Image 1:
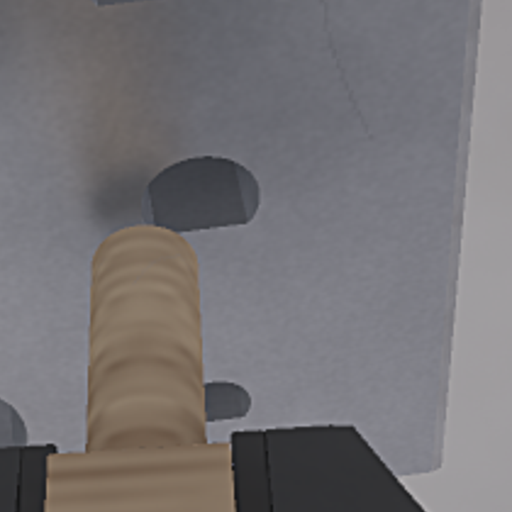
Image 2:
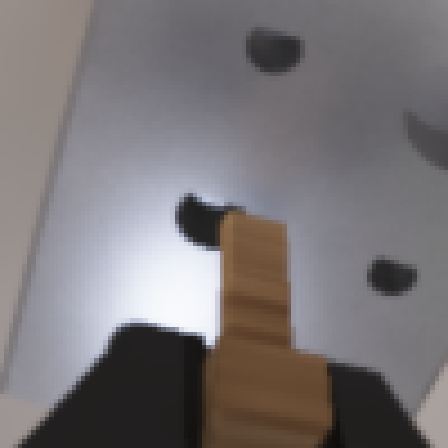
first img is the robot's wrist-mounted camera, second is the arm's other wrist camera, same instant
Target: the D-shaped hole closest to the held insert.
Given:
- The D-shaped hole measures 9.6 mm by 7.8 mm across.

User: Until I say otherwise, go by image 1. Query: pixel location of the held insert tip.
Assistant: (144,267)

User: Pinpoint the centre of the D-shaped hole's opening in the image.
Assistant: (200,202)

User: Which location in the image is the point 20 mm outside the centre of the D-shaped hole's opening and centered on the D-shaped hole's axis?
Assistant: (239,391)

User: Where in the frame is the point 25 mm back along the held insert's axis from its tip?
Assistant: (147,505)

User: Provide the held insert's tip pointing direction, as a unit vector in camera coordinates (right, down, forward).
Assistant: [-0.02, -0.63, 0.78]

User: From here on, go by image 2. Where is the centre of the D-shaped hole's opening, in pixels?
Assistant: (211,219)

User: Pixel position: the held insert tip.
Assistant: (253,231)

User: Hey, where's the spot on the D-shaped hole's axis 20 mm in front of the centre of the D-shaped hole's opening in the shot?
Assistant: (195,312)

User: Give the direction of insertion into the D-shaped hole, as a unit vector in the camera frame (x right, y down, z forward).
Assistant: [0.05, -0.53, 0.85]

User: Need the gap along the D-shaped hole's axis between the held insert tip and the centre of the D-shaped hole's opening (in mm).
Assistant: 3.8 mm

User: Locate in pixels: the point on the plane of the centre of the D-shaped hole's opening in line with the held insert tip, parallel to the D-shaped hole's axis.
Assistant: (255,215)

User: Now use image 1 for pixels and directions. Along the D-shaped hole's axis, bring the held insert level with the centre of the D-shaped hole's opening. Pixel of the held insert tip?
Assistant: (139,234)

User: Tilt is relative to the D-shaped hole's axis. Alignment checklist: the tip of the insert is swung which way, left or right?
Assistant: right

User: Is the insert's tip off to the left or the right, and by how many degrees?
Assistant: The right, 5°

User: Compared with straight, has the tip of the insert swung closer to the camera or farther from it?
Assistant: farther

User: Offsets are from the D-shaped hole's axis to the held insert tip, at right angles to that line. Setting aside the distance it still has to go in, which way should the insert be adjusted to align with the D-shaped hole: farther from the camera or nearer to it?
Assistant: Nearer

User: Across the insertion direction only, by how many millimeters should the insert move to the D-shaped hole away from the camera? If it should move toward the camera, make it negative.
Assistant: -2.2 mm

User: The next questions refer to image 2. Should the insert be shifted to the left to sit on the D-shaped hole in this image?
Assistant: Yes
